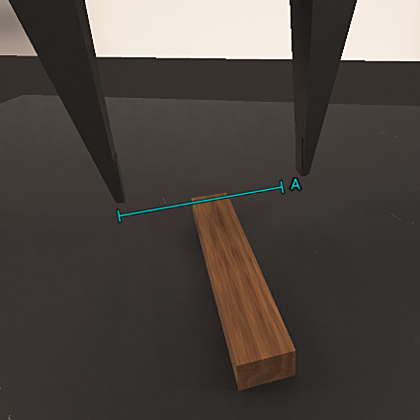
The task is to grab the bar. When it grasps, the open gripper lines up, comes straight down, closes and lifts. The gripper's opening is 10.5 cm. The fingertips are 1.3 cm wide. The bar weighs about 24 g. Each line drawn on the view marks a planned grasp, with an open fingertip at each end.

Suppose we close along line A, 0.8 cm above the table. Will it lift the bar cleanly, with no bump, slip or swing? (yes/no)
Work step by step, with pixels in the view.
Open fingertips: (118, 215) and (281, 186)
Way in: clear.
The fingers overlap it by 0.5 cm from their tips.
Width at the pads: 2.1 cm
Once gripped, the pads press on it head-on.
Weight: about 24 g
Center of mass: (231, 265), 6.7 cm horizontally from the middle of where it's gripped
The pads can hold that.
Answer: yes
